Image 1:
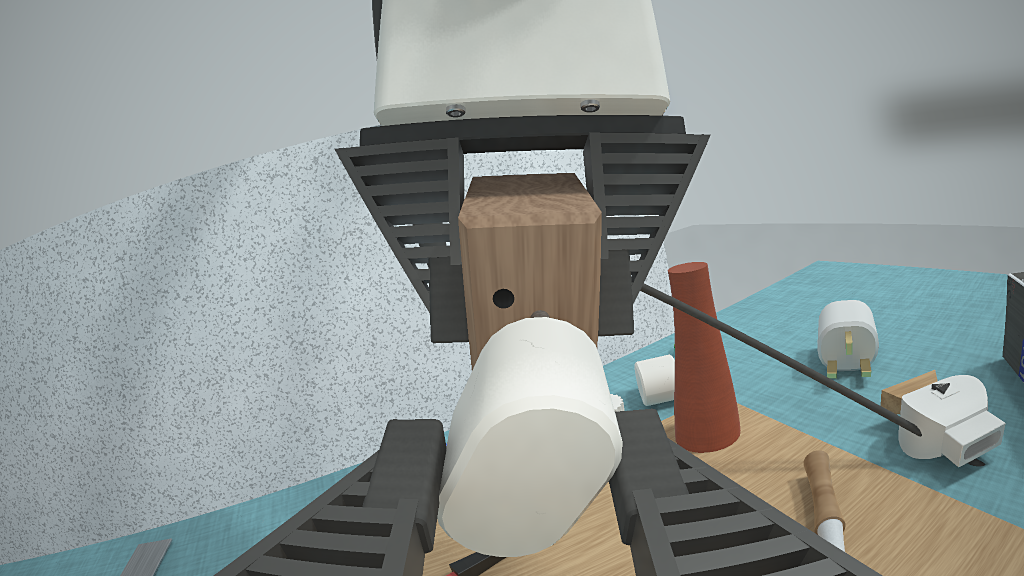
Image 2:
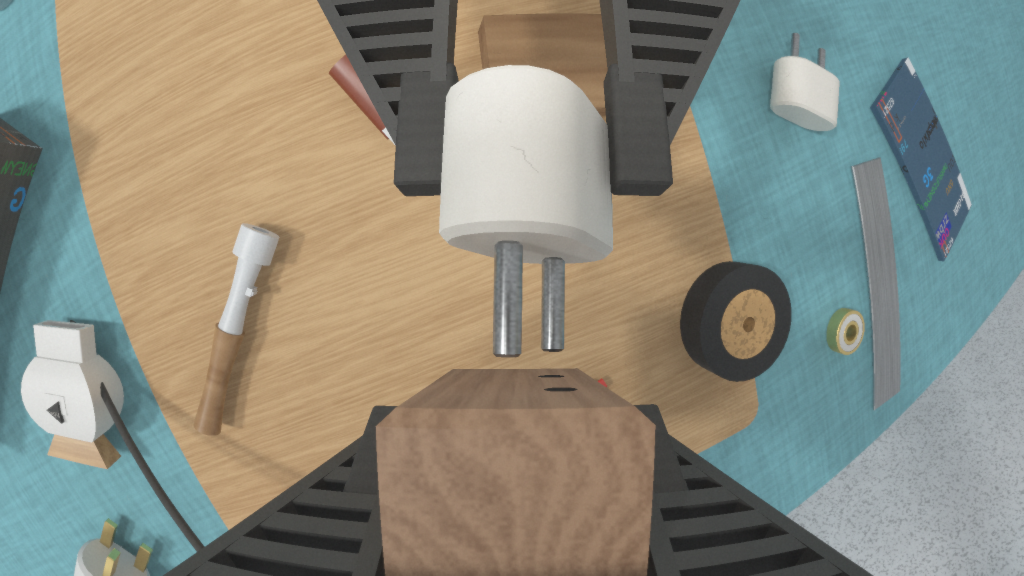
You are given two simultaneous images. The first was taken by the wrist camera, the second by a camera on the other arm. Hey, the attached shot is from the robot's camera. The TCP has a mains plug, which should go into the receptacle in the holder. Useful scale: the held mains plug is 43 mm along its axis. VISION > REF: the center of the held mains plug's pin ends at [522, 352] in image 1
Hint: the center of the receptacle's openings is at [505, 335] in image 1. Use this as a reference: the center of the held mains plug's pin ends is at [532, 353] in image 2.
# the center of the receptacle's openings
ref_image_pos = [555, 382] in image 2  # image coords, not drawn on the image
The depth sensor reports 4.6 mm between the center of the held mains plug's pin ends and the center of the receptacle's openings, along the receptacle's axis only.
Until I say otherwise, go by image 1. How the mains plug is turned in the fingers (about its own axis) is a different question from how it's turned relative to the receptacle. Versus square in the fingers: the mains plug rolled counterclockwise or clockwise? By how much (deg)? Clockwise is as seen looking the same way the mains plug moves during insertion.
clockwise, 25°

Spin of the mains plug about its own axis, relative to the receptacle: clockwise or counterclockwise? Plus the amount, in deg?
clockwise, 25°

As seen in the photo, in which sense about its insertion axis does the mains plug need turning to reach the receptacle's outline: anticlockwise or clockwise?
anticlockwise

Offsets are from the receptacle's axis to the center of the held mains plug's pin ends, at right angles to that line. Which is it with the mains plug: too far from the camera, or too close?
Too far from the camera, 2 mm.

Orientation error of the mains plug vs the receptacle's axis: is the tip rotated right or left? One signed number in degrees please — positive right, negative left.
1

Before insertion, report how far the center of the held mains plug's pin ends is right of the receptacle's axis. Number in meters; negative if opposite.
0.004
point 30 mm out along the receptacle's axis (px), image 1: [504, 416]
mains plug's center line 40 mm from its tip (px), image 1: [523, 481]
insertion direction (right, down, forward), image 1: [-0.01, -0.41, 0.91]
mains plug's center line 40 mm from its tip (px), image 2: [534, 127]
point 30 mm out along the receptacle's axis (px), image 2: [553, 202]
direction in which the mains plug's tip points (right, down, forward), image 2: [-0.01, 1.00, -0.08]
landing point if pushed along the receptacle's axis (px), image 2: [532, 381]
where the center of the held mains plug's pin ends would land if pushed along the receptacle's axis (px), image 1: [522, 342]
